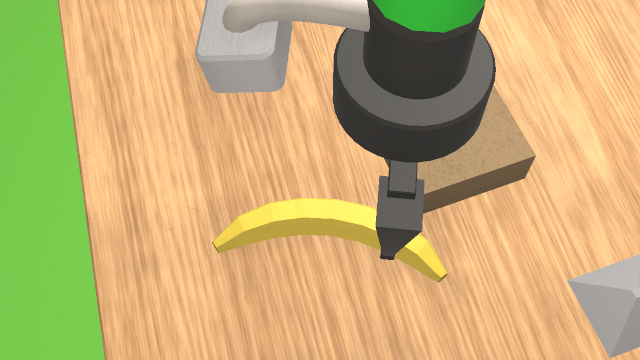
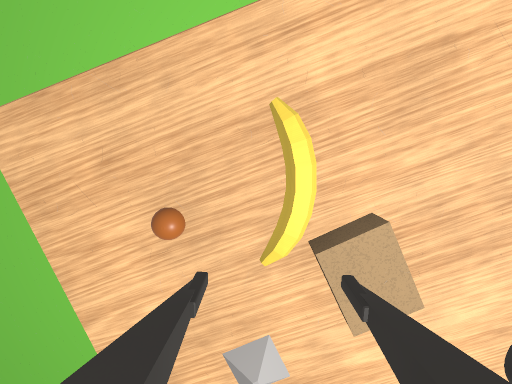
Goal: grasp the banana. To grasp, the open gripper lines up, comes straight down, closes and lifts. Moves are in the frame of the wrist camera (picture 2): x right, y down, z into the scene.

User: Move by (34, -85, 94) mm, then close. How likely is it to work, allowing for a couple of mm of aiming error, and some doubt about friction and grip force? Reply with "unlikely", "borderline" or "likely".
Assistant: borderline

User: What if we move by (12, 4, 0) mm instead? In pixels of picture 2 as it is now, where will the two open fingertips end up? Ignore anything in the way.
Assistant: (230, 285) and (363, 289)

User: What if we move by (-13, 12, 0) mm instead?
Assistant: (182, 301) and (315, 304)
